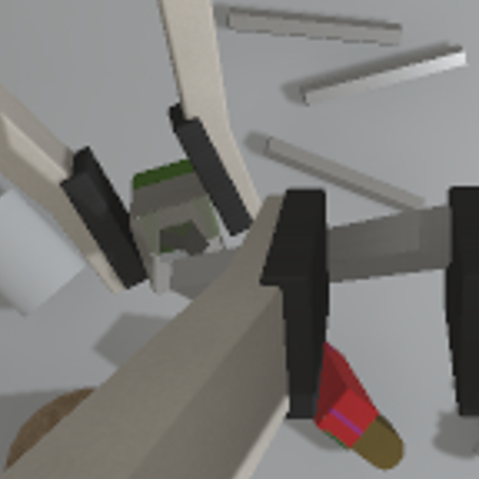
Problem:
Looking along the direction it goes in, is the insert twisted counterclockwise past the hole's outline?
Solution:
No.
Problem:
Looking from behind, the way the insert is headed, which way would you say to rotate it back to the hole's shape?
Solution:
Counterclockwise.
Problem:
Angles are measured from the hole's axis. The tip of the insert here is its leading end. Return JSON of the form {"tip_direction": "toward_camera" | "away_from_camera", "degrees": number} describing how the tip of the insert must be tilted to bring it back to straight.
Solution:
{"tip_direction": "toward_camera", "degrees": 18.0}
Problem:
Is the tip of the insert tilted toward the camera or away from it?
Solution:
away
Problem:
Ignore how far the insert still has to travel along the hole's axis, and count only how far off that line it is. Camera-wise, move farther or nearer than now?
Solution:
Nearer
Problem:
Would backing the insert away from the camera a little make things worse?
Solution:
Yes
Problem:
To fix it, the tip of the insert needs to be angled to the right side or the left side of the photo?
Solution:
It needs to be angled to the right side.
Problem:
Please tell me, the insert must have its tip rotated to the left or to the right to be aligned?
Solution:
To the right.
